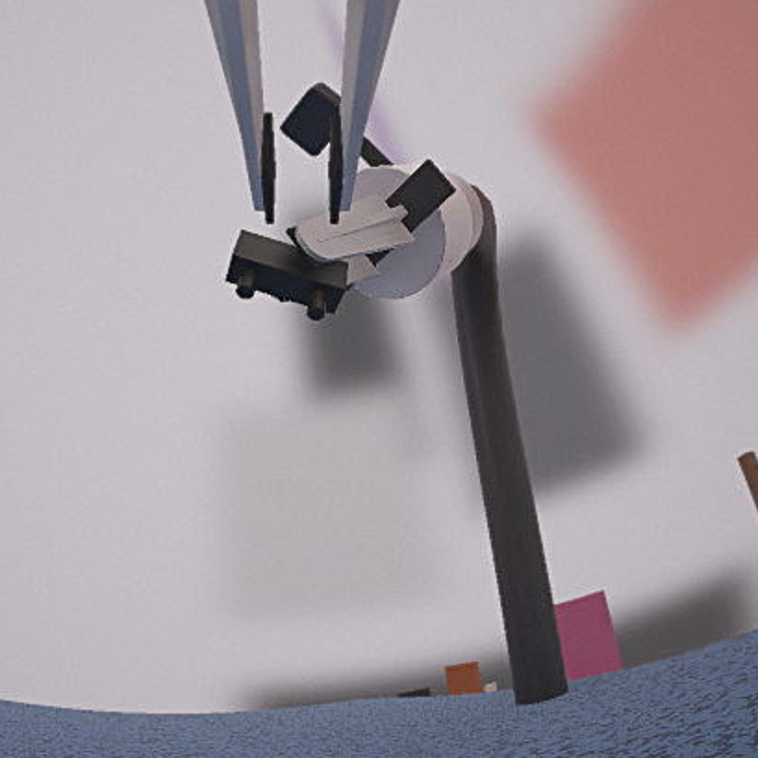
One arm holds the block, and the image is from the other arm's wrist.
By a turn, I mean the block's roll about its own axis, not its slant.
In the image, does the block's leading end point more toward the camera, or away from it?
Toward

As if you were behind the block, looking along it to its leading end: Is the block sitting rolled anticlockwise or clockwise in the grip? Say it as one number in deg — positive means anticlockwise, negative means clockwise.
-18

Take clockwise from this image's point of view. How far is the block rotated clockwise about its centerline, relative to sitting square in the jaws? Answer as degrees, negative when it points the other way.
-18
